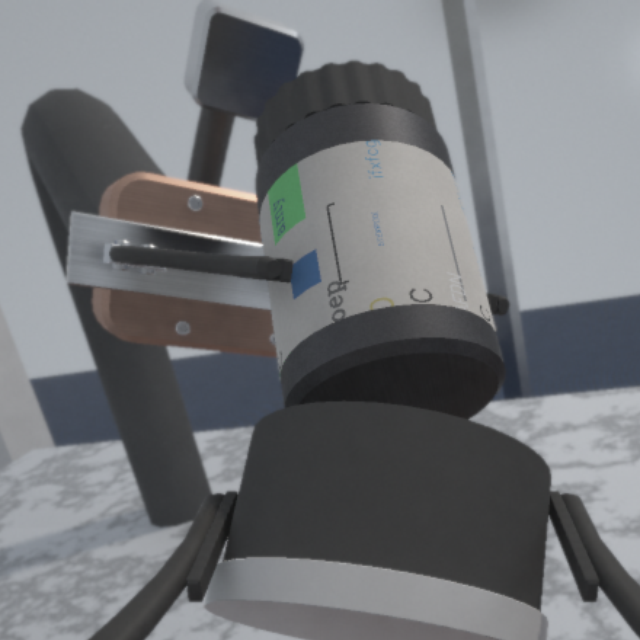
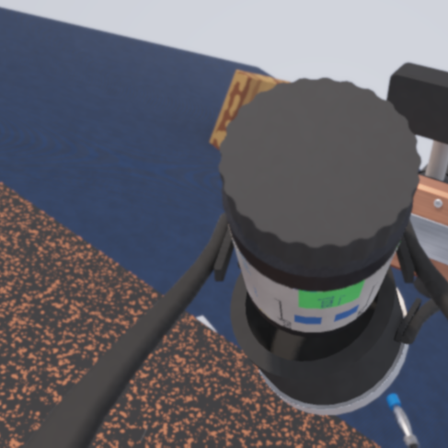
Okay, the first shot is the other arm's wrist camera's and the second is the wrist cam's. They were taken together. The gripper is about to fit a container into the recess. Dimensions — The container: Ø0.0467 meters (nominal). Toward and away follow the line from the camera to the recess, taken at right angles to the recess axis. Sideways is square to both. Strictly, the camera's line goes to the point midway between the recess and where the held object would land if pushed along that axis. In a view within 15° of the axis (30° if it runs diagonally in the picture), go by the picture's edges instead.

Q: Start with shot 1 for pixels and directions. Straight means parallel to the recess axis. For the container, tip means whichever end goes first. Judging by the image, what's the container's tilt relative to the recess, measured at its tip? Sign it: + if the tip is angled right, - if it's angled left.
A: 18.4°
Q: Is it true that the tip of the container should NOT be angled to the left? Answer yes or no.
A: no
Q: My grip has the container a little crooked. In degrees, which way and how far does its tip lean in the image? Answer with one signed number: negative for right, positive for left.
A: -18.4°
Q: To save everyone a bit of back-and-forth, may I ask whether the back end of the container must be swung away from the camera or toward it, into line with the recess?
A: Toward
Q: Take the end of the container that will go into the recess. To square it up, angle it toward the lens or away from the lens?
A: Away from the lens
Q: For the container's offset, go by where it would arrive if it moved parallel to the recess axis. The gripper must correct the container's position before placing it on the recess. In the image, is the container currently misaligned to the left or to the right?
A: To the left
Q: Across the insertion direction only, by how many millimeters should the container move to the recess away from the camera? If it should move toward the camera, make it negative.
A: +3.5 mm
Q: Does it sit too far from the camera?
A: No.
